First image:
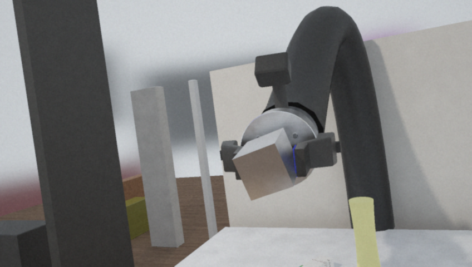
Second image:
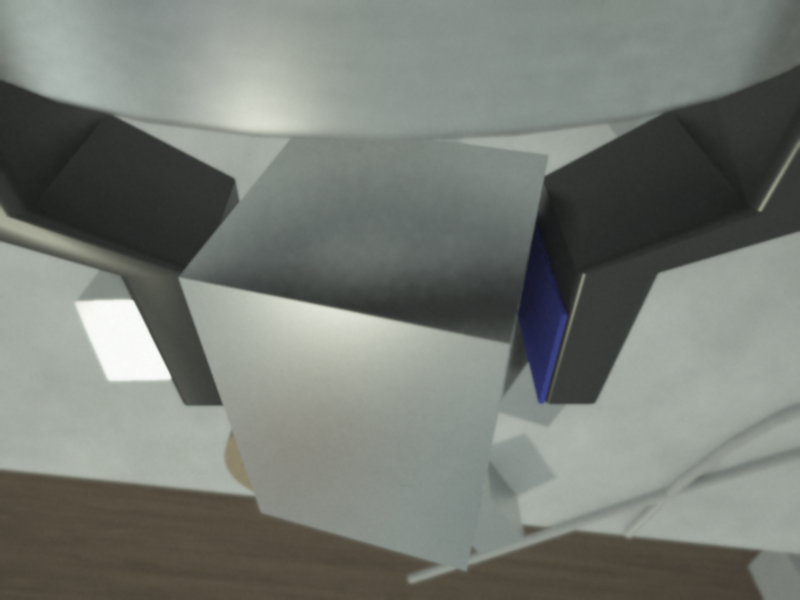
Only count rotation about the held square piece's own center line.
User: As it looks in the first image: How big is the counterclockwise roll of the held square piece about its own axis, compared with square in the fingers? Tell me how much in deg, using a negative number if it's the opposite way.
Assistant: +17

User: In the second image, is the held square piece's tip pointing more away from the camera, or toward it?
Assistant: away

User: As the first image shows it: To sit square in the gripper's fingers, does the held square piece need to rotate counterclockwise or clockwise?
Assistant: clockwise
